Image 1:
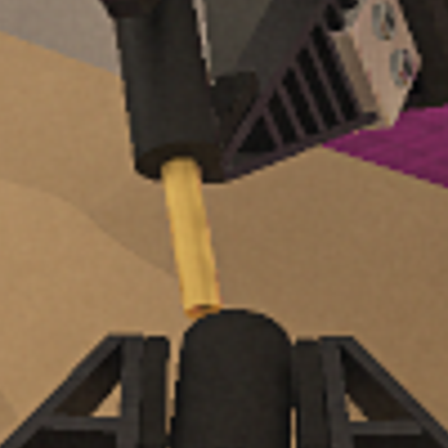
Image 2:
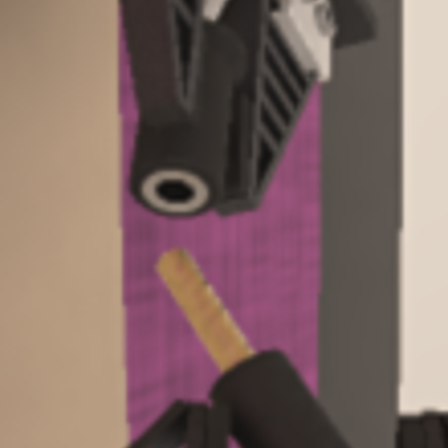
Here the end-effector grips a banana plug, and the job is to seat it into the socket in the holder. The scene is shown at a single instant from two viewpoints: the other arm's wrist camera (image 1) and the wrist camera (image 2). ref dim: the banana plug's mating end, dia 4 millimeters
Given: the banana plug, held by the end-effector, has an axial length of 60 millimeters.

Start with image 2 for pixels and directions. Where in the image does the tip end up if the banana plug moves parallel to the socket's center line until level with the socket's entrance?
x=175, y=212
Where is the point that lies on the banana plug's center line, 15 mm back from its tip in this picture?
x=234, y=357
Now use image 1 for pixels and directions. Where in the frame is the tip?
x=204, y=316
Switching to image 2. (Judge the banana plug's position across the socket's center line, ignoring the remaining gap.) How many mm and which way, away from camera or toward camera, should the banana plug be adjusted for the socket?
3.9 mm toward the camera.
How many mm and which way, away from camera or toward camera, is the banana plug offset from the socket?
3.9 mm away from the camera.
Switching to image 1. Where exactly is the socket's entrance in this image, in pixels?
x=236, y=348
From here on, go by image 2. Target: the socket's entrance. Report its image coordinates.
x=175, y=191
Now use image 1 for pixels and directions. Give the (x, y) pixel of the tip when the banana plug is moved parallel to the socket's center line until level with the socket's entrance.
x=199, y=358
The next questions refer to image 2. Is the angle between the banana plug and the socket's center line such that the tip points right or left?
left
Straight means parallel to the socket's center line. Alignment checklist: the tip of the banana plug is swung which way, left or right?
left
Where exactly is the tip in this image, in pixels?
x=170, y=257
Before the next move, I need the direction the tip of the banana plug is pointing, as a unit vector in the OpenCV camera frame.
[-0.51, -0.60, 0.61]
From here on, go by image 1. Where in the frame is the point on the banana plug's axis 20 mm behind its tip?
x=176, y=145
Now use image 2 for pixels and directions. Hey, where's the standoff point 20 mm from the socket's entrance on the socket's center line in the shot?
x=158, y=338
